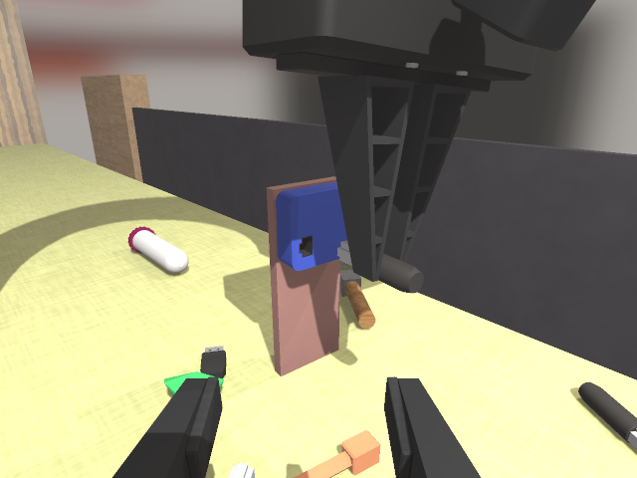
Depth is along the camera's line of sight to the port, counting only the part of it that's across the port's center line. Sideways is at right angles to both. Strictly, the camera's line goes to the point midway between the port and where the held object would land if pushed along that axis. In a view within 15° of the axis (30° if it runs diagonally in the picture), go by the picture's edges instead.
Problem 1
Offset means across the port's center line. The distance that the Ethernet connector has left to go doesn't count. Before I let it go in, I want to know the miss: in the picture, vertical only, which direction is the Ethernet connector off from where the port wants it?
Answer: Up
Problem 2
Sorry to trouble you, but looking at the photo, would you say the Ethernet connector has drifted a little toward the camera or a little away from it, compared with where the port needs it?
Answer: away
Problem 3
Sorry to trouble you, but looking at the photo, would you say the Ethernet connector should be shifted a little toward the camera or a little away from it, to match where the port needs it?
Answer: toward
